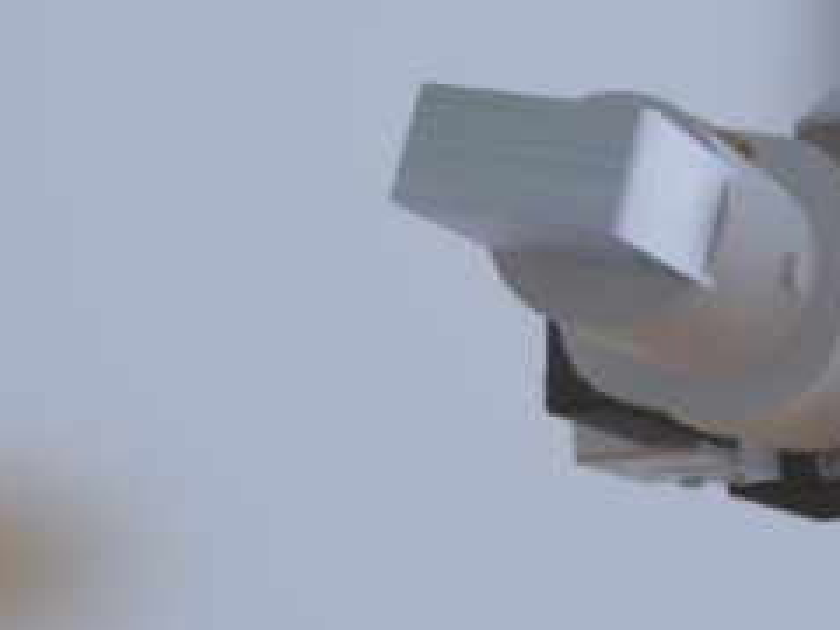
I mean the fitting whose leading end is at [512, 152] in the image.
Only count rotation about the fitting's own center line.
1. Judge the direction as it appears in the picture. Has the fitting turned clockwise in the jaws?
Yes
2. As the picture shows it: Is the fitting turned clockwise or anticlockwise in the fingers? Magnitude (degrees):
15° clockwise
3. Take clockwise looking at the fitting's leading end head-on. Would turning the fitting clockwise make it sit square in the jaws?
No
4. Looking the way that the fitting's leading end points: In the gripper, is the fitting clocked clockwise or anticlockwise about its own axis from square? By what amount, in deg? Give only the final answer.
15° anticlockwise
